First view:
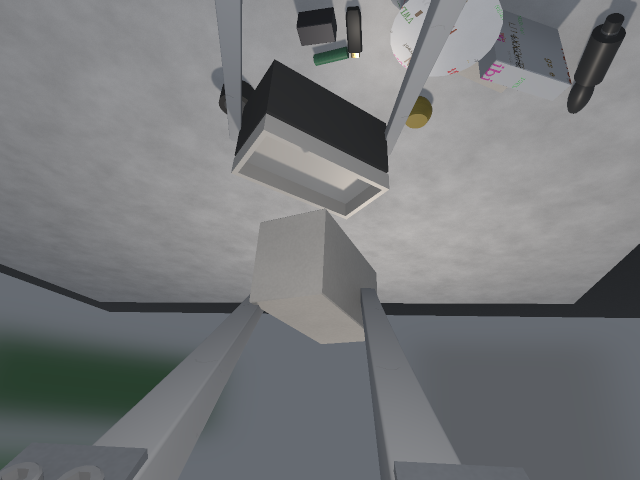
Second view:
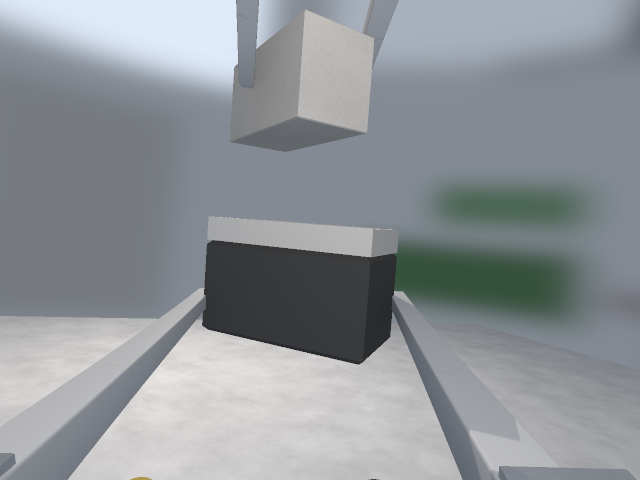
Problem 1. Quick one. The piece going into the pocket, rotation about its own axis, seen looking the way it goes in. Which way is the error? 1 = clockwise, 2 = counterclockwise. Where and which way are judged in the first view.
1

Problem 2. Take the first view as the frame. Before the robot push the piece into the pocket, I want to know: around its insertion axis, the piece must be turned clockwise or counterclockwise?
Counterclockwise

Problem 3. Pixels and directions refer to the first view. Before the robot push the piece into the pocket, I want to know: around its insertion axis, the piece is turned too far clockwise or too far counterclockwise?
Too far clockwise

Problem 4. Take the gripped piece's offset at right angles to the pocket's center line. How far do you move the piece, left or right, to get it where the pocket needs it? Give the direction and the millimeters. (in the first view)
7.0 mm left

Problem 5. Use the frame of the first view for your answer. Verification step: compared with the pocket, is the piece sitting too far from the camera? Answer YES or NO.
YES

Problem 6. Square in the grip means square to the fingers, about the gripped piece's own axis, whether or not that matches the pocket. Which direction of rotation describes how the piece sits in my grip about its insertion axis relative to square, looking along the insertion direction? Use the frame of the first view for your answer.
Counterclockwise
